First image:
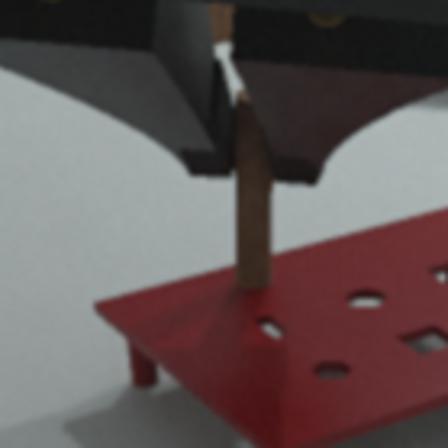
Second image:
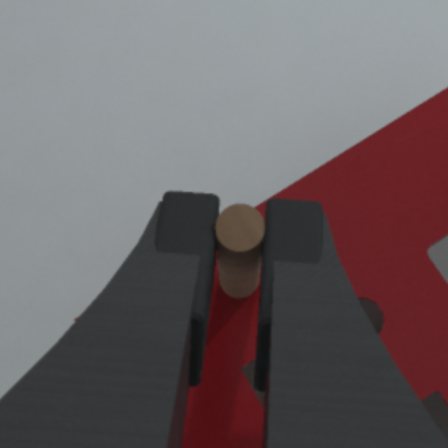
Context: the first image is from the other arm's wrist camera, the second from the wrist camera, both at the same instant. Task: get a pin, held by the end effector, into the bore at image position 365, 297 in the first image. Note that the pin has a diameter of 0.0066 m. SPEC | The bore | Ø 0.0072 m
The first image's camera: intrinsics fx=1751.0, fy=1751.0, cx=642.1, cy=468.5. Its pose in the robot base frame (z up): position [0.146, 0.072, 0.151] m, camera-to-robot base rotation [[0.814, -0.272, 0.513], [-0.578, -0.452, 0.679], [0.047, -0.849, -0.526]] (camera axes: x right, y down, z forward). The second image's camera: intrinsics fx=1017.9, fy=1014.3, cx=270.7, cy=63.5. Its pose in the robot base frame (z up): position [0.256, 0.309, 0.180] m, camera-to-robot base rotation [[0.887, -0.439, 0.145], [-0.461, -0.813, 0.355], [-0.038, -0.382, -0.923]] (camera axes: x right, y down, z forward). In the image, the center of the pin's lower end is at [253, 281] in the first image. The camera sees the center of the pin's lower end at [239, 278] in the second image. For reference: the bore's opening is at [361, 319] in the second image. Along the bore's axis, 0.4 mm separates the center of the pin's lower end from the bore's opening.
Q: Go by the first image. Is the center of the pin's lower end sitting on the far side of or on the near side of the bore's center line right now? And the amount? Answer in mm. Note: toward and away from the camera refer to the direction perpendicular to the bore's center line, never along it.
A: Far side, 7.7 mm
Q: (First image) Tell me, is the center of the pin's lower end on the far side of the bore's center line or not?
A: Yes
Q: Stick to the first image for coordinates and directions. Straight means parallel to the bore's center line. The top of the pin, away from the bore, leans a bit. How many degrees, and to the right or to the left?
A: 4° to the right
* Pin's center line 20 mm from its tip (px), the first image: [254, 177]
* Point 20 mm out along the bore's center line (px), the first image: [361, 193]
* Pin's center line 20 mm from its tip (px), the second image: [239, 251]
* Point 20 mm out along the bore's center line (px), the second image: [367, 298]
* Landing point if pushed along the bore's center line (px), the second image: [239, 278]
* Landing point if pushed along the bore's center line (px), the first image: [253, 283]
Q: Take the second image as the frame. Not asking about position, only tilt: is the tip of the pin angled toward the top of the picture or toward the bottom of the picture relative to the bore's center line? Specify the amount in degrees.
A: Down, 1°
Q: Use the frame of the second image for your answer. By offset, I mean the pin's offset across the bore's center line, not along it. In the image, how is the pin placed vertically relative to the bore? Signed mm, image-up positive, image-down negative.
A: +6.8 mm
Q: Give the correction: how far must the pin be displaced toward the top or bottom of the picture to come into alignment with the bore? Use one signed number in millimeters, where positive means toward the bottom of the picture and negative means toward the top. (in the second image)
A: +6.8 mm
